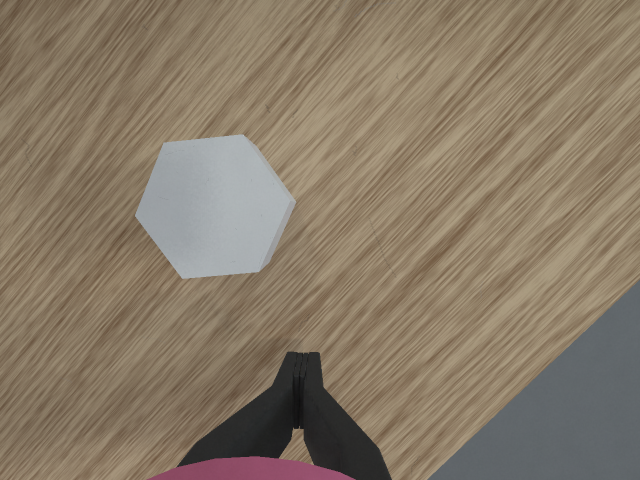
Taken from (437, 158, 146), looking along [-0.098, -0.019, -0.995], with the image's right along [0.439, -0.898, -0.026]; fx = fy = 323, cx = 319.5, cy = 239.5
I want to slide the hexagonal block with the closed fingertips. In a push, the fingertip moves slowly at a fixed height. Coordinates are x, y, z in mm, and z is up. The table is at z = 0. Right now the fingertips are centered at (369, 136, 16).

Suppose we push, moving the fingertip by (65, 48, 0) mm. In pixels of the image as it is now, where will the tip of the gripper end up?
(266, 186)

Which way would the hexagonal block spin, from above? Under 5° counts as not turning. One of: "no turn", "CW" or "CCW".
CCW
